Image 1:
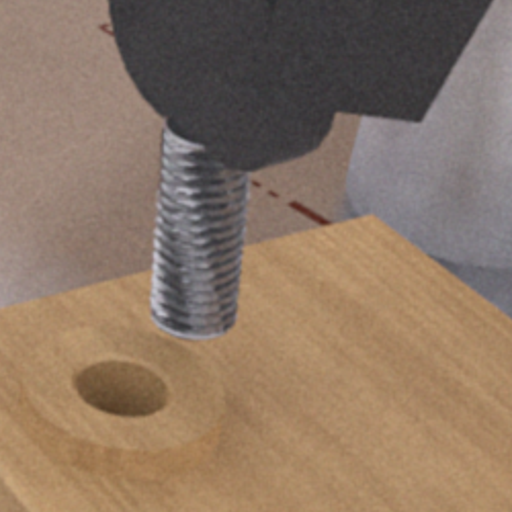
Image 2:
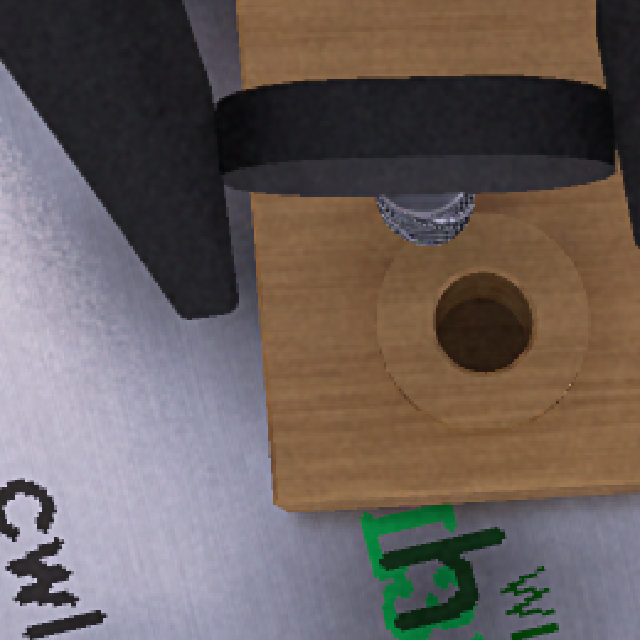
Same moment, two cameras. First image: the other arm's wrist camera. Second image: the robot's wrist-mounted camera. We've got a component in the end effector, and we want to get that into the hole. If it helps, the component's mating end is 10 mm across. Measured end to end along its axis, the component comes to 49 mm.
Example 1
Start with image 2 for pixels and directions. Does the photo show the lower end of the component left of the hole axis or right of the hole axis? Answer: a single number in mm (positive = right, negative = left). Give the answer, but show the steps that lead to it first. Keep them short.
Tip at [426, 197], hole at [483, 321]
Gap along the axis ≈ 2.6 mm
Pushed straight in, it lands at [426, 202]
Its miss has a component of 56.1 px left
Scale that way ≈ 9.67 px/mm
Offset = 56.1 / 9.67 = 5.8 mm
Final answer: -5.8
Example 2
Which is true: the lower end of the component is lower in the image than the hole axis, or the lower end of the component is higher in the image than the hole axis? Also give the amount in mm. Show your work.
Tip at [426, 197], hole at [483, 321]
Gap along the axis ≈ 2.6 mm
Pushed straight in, it lands at [426, 202]
Its miss has a component of 118.7 px up in the image
Scale that way ≈ 9.84 px/mm
Offset = 118.7 / 9.84 = 12.1 mm
Final answer: 12.1 mm higher
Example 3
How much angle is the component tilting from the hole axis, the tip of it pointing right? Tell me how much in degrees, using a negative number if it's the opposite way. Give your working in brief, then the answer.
Tip at [426, 197]
30 mm back along its center line: [419, 152]
If it were straight, that would be at [422, 126]
The difference has a component of 3.3 px left
At about 11.53 px/mm, that's 3.3 / 11.53 = 0.3 mm
Its top leans asin(0.3 / 30) = 1° that way, so its tip points right
Final answer: 1
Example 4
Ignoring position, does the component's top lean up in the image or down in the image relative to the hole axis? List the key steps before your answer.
Tip at [426, 197]
30 mm back along its center line: [419, 152]
If it were straight, that would be at [422, 126]
The difference has a component of 25.8 px down in the image
At about 11.79 px/mm, that's 25.8 / 11.79 = 2.2 mm
Its top leans asin(2.2 / 30) = 4° that way, so its tip points up in the image
Final answer: down
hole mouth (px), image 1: [122, 385]
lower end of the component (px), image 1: [192, 317]
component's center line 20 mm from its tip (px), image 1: [205, 170]
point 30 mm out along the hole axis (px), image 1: [157, 154]
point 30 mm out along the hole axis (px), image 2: [489, 273]
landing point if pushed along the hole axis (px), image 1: [189, 334]
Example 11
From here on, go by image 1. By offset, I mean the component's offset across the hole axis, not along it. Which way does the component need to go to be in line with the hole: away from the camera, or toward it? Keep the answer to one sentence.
It needs to go toward the camera.
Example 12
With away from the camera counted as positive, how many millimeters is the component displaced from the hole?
11.8 mm
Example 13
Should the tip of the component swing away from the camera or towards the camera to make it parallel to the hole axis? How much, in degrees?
2 degrees towards
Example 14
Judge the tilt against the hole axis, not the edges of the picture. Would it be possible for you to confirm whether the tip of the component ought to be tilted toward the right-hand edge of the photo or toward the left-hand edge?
It ought to be tilted toward the left-hand edge.
